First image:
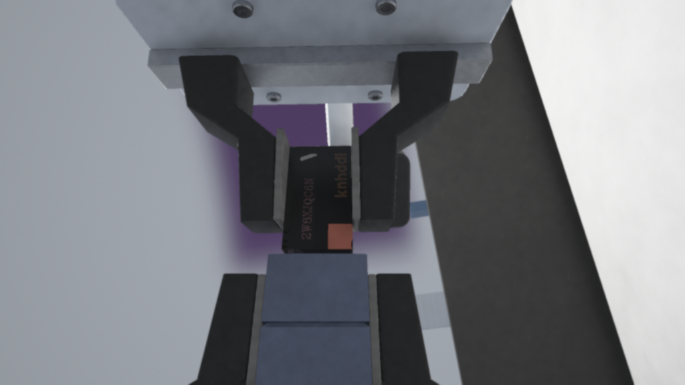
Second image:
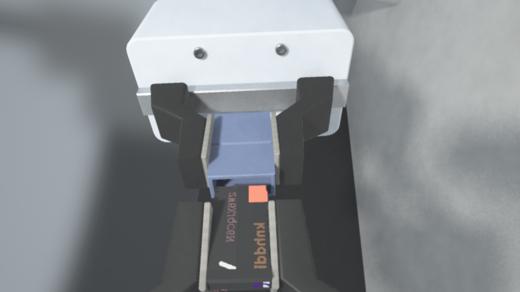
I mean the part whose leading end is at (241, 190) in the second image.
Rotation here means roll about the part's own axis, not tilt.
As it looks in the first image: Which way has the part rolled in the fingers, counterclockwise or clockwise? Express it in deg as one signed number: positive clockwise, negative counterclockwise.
0
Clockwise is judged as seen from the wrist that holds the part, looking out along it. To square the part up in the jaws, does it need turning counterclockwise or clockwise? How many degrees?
0°
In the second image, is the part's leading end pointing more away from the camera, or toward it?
Away
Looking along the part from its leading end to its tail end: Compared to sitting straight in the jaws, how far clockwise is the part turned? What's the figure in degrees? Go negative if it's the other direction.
0
